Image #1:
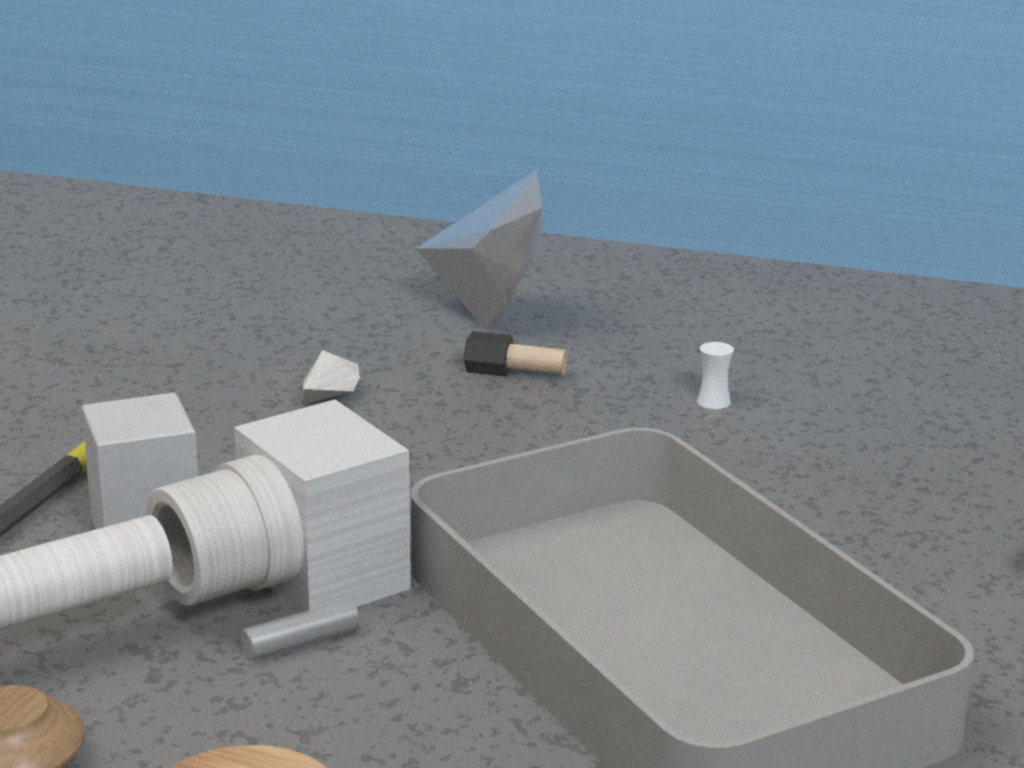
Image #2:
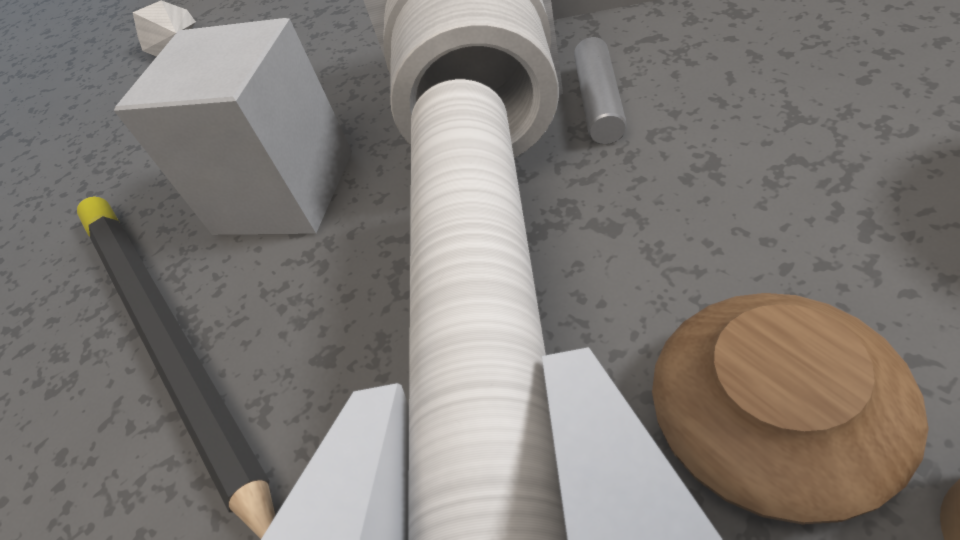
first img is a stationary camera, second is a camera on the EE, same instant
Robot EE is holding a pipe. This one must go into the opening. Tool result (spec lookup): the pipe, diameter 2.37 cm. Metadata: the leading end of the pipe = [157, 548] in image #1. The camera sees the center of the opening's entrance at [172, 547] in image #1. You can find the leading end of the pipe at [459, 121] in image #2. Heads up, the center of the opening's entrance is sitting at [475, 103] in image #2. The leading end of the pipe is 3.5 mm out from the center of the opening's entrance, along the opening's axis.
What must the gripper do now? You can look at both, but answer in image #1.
Shift the pipe 4.9 mm toward the viewer. Then push it straight in.
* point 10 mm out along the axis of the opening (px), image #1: [145, 555]
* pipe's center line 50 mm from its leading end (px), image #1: [18, 587]
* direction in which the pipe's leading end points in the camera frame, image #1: [0.83, -0.22, 0.52]
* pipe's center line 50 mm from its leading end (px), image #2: [471, 275]
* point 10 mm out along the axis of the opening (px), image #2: [478, 128]
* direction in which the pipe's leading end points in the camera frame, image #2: [-0.07, -0.75, 0.66]
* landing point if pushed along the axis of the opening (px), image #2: [458, 113]
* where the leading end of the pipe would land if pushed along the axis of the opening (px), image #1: [166, 545]

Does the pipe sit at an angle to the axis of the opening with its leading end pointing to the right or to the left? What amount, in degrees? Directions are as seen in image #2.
right, 1 degree
